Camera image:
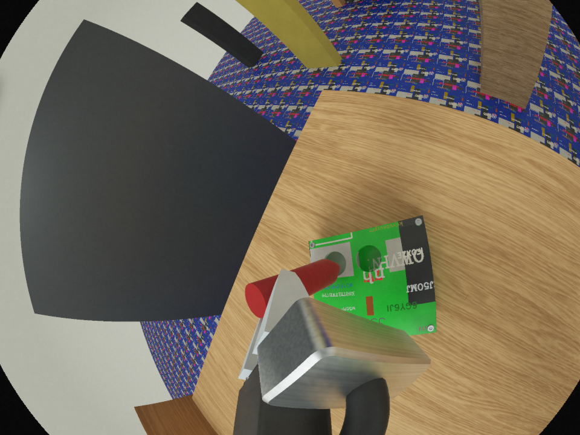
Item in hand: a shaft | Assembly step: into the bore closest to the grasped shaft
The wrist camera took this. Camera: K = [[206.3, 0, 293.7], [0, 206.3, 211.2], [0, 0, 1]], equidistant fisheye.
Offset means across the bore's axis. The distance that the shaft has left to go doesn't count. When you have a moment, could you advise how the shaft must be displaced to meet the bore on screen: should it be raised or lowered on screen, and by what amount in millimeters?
Raised, 4 mm

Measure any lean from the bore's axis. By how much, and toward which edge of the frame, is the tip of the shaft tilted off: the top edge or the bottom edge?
12° toward the top edge

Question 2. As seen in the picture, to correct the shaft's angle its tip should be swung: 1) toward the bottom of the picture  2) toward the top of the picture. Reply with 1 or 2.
1

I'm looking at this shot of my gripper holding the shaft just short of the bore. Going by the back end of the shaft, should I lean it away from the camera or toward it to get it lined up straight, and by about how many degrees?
Toward the camera, 12°

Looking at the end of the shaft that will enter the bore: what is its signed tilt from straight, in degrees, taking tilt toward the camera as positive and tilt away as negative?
12°

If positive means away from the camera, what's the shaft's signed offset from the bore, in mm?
-5 mm

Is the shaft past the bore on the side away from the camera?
No

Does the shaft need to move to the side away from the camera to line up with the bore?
Yes
